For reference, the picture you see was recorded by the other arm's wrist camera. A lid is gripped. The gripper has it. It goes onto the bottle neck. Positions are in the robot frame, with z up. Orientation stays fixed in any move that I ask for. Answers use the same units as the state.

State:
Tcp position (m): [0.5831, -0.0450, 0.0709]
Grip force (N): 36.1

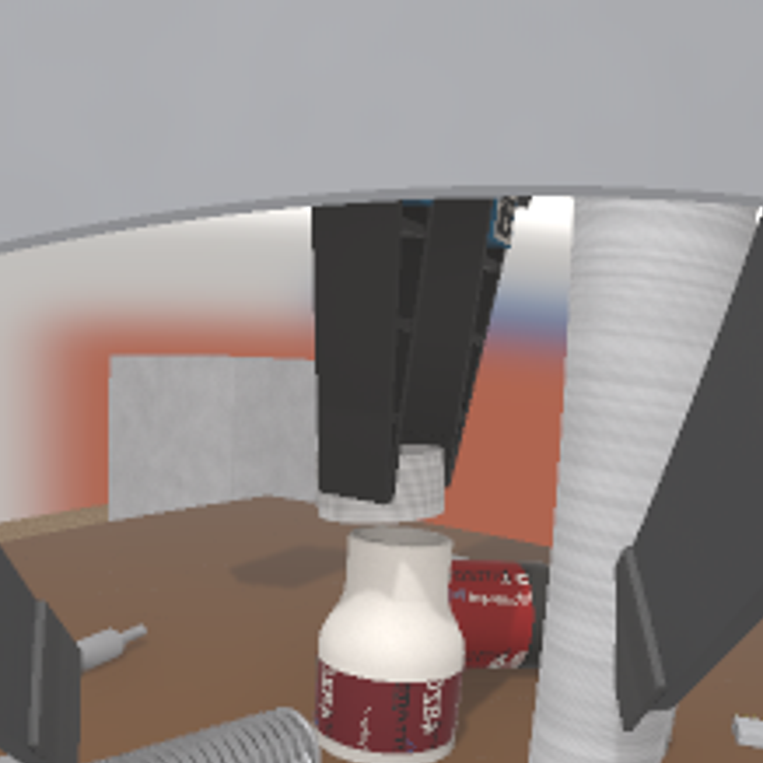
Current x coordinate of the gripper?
0.5831
